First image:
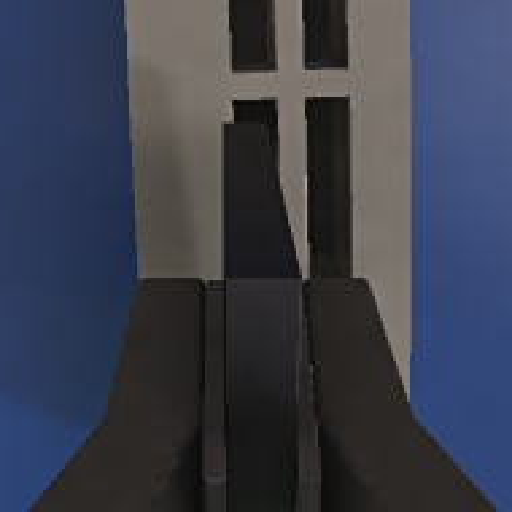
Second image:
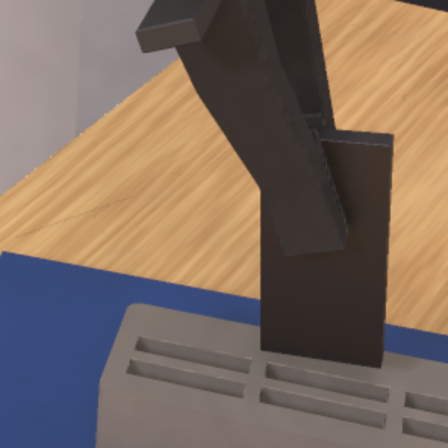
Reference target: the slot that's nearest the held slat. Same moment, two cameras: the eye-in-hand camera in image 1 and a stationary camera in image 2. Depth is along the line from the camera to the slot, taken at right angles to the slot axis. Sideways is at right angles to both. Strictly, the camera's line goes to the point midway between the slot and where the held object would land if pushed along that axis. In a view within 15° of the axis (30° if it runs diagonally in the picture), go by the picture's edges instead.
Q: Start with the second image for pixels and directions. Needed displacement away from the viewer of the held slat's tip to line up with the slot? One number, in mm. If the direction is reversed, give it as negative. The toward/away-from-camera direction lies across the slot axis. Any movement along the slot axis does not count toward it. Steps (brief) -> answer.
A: Tip at (321, 353), slot at (326, 381)
Gap along the axis ≈ 7.6 mm
Pushed straight in, it lands at (318, 374)
Its miss has a component of 5.5 px away from the viewer
Scale that way ≈ 2.18 px/mm
Offset = 5.5 / 2.18 = 2.5 mm
Answer: -2.5
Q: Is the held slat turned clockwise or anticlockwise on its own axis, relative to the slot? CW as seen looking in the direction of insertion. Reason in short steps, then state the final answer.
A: Across its tip, its midline runs from (262, 344) to (382, 362)
Matched to the slot, that would run from (262, 345) to (382, 361)
So it's rolled about 2° clockwise
Answer: clockwise
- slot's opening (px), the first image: (257, 199)
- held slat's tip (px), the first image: (243, 223)
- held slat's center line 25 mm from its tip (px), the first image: (248, 278)
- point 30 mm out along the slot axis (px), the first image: (265, 238)
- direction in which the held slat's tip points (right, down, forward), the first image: [0.00, -0.35, 0.94]
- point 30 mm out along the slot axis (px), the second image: (339, 294)
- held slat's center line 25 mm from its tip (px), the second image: (323, 278)
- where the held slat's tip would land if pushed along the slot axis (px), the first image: (242, 214)
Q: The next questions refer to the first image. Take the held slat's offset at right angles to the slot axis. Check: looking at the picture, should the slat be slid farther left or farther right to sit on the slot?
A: Farther right
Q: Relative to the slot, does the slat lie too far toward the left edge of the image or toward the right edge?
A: It lies too far toward the left edge.
